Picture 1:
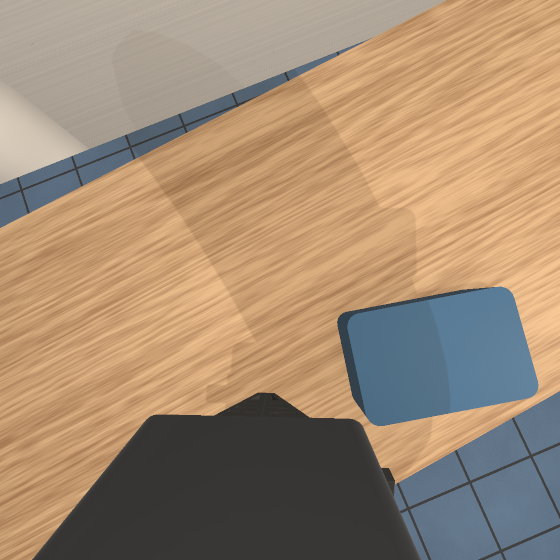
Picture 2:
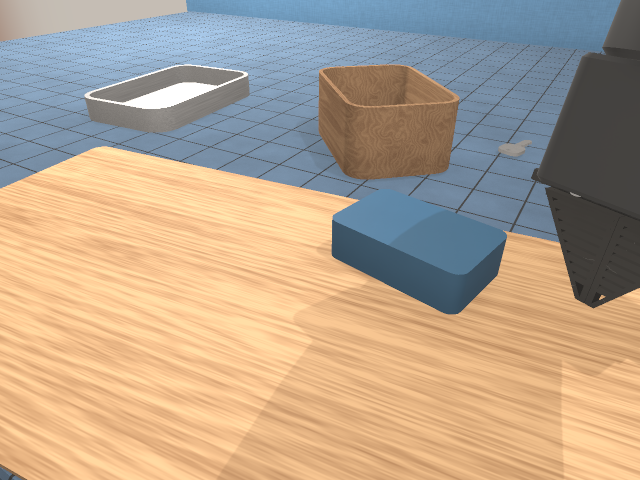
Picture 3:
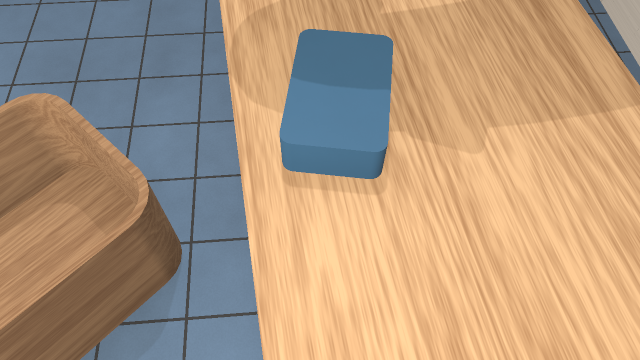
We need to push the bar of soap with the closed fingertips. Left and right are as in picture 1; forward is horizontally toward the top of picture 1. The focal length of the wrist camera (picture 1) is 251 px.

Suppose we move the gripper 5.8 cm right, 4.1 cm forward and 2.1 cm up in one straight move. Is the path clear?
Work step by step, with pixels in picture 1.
Path of the gripper's tip: (266, 399) to (384, 328)
Height above the table: 1.6 cm to 3.7 cm
Nothing is in the way.
Answer: Yes
